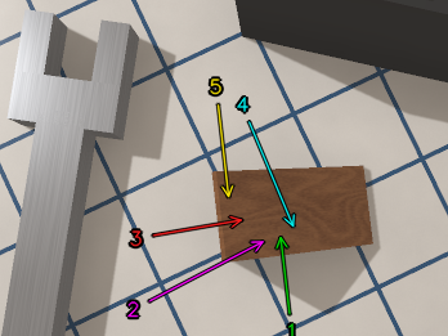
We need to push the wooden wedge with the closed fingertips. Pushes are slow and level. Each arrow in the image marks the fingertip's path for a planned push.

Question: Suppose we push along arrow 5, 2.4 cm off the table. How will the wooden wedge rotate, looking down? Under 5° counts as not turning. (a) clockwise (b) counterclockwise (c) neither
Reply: b
